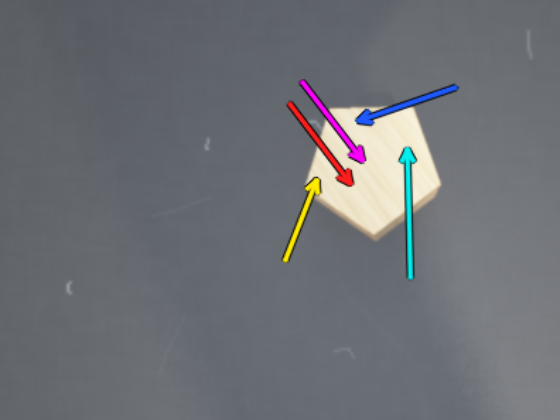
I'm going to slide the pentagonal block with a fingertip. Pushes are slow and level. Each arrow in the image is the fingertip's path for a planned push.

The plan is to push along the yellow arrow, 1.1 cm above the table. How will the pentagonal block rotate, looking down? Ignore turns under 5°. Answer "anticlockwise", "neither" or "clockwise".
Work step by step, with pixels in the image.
The push goes from (285, 260) to (316, 180).
In the image, it goes mostly up.
The center of mass is at (373, 172).
The push's line passes left of the center of mass.
Pushing up, left of the center of mass, turns it clockwise.
Answer: clockwise
